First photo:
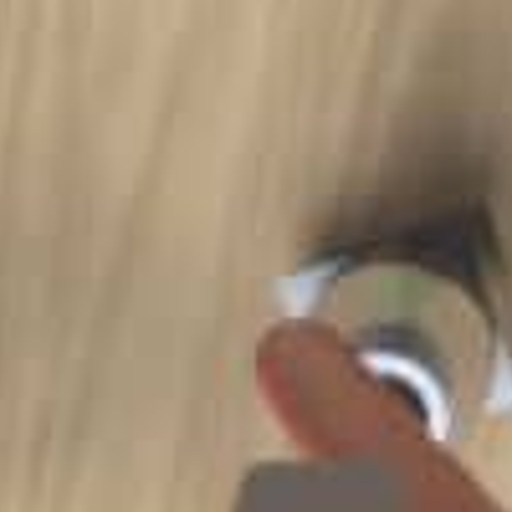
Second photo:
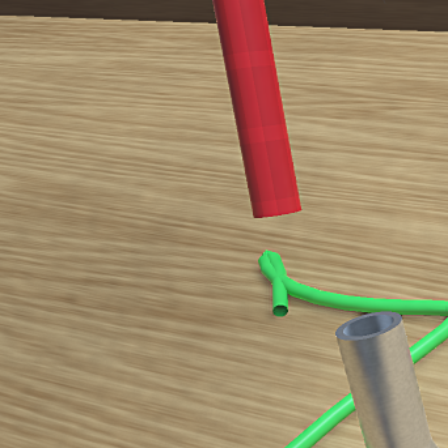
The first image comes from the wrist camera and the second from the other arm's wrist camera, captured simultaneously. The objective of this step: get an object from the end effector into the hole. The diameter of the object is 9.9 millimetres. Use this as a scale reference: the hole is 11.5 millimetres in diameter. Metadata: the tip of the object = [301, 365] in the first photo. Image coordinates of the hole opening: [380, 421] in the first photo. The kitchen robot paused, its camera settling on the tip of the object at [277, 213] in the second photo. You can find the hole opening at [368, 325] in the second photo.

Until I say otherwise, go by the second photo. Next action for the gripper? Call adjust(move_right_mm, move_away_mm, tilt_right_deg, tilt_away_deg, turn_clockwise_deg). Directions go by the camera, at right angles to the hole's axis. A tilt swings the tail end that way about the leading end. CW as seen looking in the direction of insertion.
adjust(12.5, 0.8, -5, -8, 0)
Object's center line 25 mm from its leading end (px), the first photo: [328, 400]
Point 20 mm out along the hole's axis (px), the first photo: [372, 450]
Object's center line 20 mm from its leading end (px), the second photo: [260, 120]
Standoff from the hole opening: 30 mm
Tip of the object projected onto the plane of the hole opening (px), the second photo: [313, 341]
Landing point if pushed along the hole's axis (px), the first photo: [319, 329]
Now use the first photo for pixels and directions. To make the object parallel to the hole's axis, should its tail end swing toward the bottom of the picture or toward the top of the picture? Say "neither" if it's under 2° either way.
neither
